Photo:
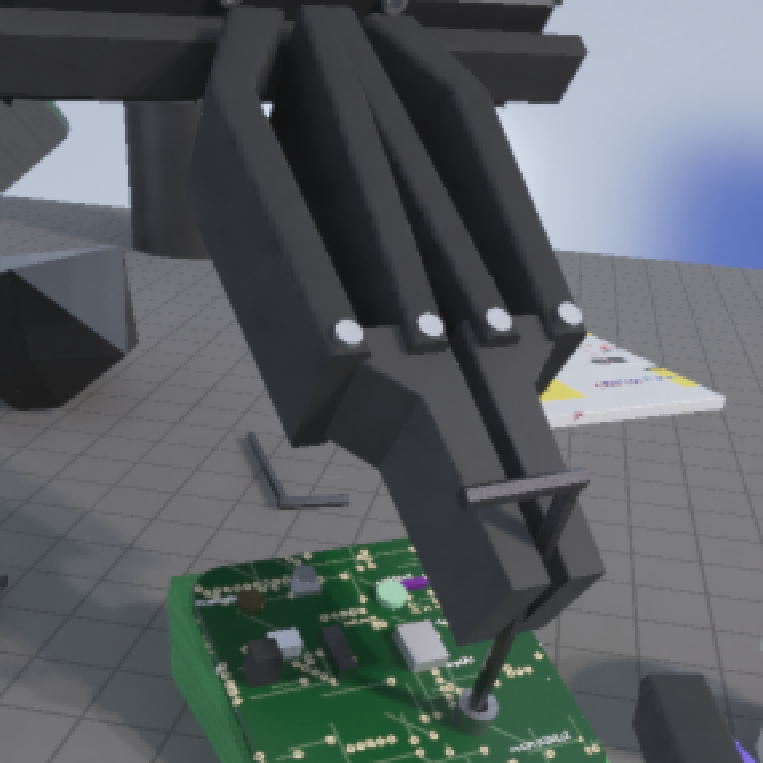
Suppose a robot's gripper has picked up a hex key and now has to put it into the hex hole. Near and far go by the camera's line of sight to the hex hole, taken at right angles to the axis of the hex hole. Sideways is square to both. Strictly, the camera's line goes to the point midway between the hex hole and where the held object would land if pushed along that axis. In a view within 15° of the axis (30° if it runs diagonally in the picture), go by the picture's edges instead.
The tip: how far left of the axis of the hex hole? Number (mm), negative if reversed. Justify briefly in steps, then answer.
Tip at [475, 703], hex hole at [478, 703]
Gap along the axis ≈ 0.2 mm
Pushed straight in, it lands at [475, 704]
Its miss has a component of 2.7 px left
Scale that way ≈ 5.21 px/mm
Offset = 2.7 / 5.21 = 0.5 mm
So: 0.5

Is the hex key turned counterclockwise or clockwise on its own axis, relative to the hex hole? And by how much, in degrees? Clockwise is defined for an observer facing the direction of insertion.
Can't tell exactly from this view: somewhere between 7° clockwise and 37° counterclockwise. A closer look or another angle would help.

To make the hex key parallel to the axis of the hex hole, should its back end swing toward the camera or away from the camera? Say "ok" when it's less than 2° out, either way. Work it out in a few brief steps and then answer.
Tip at [475, 703]
50 mm back along its center line: [560, 508]
If it were straight, that would be at [568, 515]
The difference has a component of 2.8 px away from the camera
At about 4.07 px/mm, that's 2.8 / 4.07 = 0.7 mm
Its back end leans asin(0.7 / 50) = 1° that way, so its tip points toward the camera
So: ok

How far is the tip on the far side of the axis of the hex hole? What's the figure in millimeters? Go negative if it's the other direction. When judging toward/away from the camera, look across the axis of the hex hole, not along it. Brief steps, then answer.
Tip at [475, 703], hex hole at [478, 703]
Gap along the axis ≈ 0.2 mm
Pushed straight in, it lands at [475, 704]
Its miss has a component of 1.9 px toward the camera
Scale that way ≈ 3.93 px/mm
Offset = 1.9 / 3.93 = 0.5 mm
So: -0.5
